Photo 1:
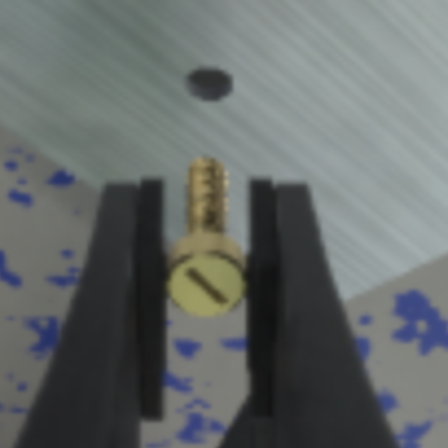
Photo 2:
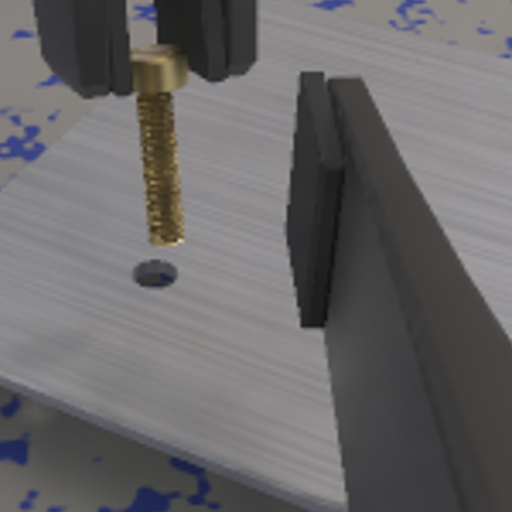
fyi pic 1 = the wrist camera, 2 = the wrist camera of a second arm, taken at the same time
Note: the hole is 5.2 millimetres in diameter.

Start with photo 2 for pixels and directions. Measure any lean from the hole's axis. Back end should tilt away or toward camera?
toward
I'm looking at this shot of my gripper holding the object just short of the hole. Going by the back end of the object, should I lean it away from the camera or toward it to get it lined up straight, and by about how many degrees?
Toward the camera, 18°
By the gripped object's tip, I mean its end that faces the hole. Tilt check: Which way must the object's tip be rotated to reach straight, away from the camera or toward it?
The tip must be rotated 18° away from the camera.
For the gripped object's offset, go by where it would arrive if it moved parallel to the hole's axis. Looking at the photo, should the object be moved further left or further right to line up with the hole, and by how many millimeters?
Further left, 1.3 mm
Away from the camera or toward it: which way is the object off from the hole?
toward
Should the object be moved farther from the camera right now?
Yes
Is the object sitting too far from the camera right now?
No
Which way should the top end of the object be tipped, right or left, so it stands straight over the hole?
It should be tipped right.
